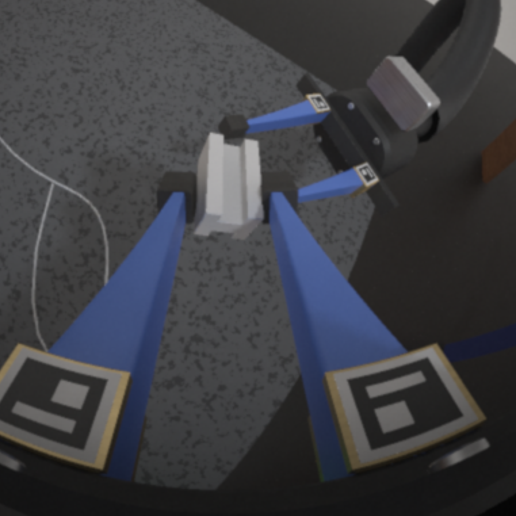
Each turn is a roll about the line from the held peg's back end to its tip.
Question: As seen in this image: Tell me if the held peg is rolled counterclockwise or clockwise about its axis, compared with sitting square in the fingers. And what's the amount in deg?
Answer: Clockwise, 16.3°
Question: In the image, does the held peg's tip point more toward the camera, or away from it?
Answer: Away
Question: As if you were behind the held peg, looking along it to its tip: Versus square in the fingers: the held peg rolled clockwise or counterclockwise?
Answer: Clockwise
